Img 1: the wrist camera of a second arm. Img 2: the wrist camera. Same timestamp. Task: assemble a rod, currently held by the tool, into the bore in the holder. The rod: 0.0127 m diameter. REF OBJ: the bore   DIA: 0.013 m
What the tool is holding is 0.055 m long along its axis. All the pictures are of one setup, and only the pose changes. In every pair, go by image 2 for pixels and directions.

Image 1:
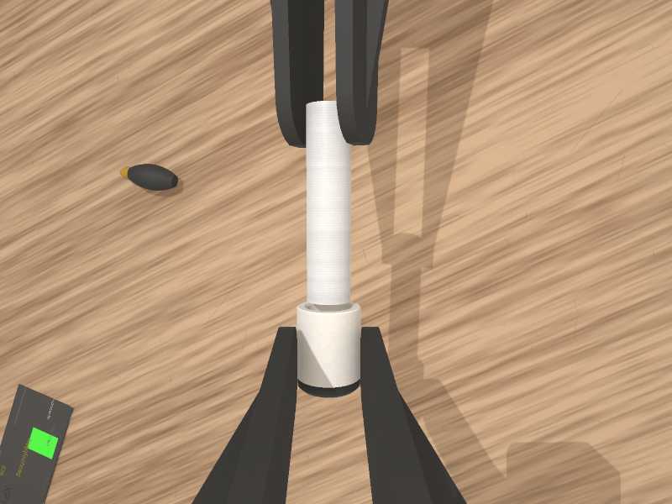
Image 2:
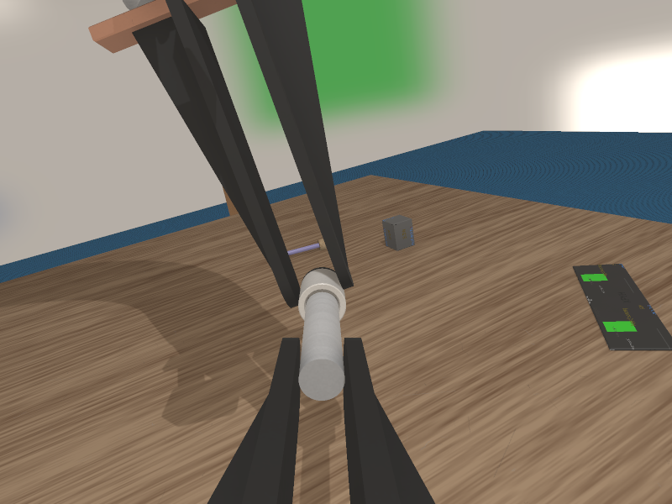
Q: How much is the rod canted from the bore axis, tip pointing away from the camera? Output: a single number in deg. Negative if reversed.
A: -0.3
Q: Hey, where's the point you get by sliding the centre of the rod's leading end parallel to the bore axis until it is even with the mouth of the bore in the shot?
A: [322, 306]
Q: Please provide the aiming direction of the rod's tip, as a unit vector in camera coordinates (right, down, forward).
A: [-0.02, -0.25, 0.97]
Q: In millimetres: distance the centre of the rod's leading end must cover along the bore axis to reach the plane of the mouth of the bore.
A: 1.6 mm

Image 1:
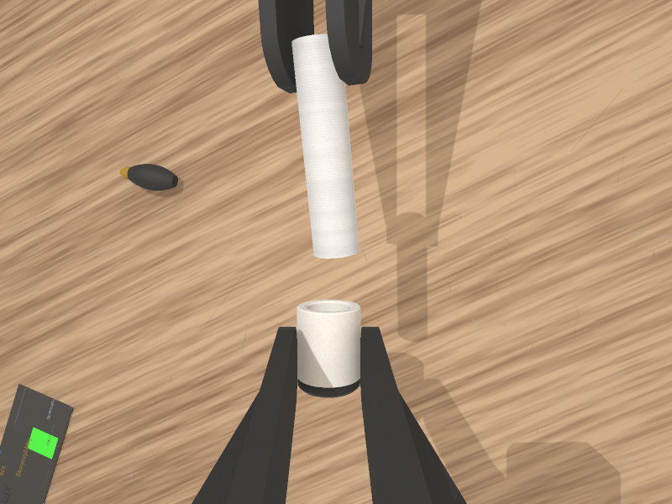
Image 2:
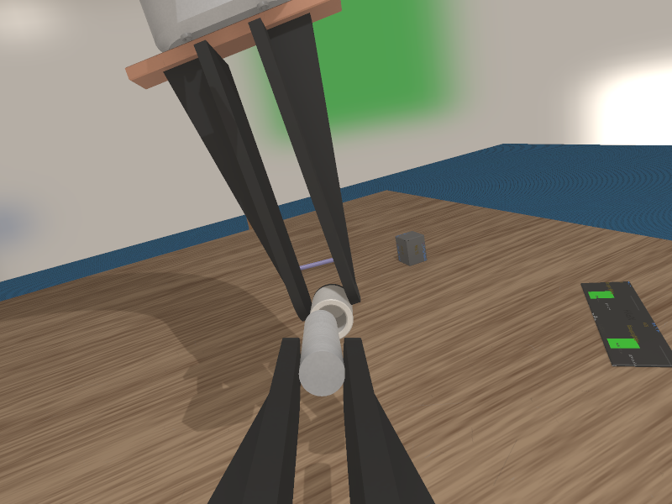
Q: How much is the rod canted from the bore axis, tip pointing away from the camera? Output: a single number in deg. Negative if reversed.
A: 8.0
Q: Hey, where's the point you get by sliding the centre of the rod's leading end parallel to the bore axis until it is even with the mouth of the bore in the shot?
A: [322, 312]
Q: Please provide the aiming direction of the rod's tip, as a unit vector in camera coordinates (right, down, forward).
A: [-0.03, -0.09, 1.00]
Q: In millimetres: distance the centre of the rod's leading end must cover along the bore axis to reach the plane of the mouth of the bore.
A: 16.0 mm

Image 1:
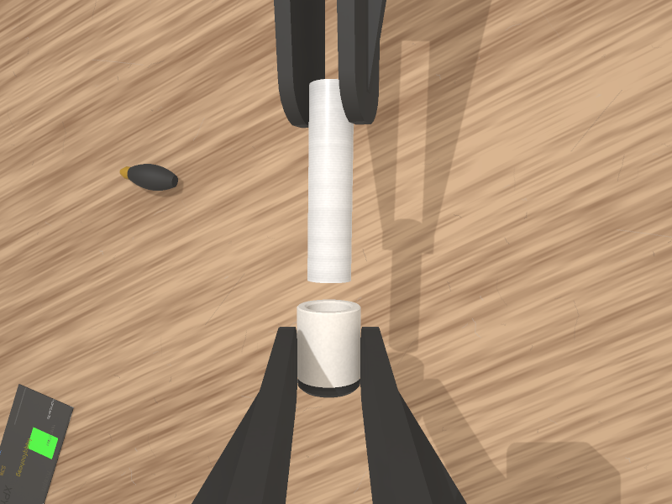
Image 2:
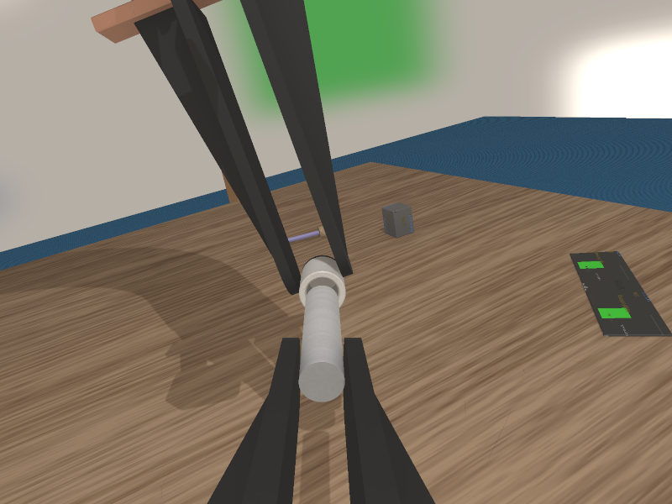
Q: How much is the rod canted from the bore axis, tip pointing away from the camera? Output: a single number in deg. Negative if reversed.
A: -2.4
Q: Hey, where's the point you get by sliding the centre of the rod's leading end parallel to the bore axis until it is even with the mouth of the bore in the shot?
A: [322, 293]
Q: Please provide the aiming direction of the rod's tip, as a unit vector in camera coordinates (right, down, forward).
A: [-0.02, -0.31, 0.95]
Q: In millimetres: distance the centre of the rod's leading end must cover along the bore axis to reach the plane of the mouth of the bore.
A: 7.5 mm

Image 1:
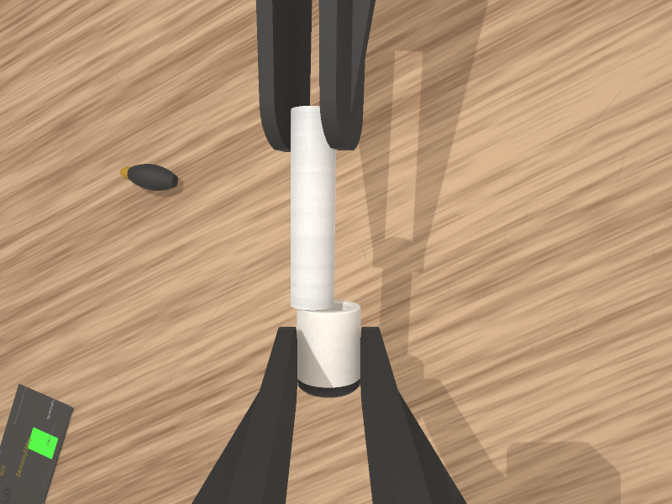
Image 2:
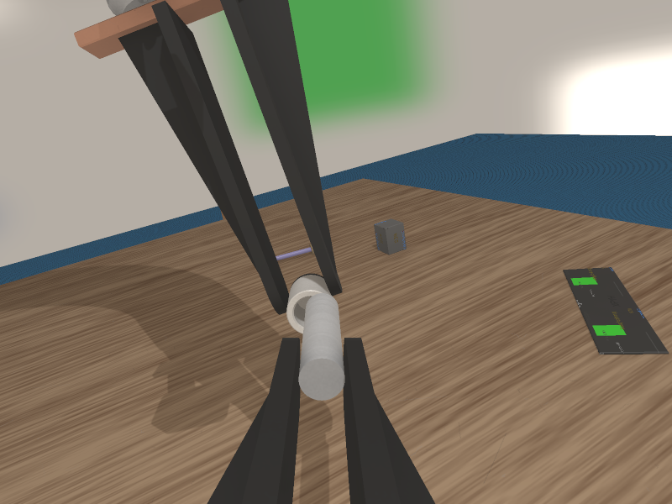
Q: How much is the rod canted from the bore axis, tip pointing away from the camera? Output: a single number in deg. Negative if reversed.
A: 0.0
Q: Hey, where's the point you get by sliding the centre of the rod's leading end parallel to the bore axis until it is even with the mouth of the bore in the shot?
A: [322, 308]
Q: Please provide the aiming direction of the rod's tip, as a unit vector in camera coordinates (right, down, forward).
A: [-0.02, -0.24, 0.97]
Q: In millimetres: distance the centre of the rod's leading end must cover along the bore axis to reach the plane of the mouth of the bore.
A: 0.2 mm
